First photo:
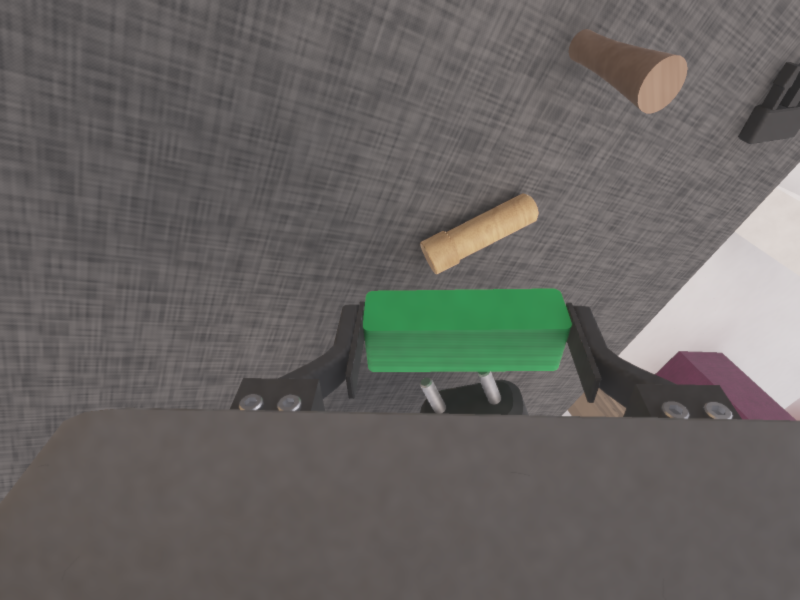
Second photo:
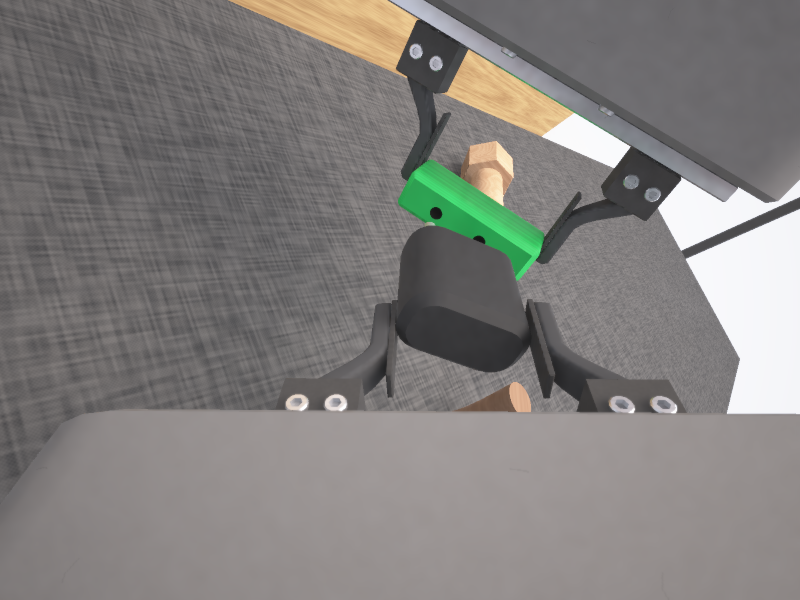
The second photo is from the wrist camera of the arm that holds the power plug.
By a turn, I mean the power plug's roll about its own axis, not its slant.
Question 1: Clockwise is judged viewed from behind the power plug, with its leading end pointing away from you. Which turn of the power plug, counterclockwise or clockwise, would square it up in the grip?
Counterclockwise
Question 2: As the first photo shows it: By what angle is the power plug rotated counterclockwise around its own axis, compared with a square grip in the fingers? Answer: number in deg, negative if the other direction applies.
26
